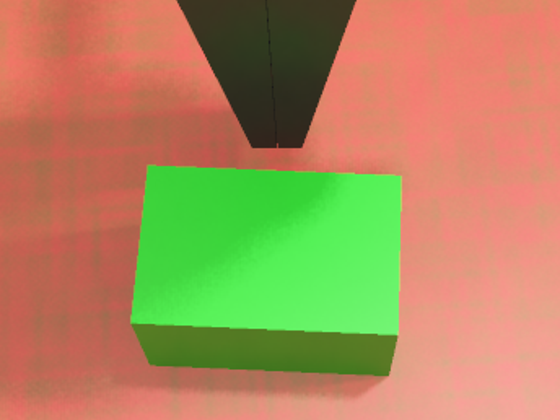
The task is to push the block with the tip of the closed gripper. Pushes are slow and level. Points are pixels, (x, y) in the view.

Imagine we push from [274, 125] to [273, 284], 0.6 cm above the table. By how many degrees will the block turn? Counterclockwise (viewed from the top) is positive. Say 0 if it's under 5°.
0
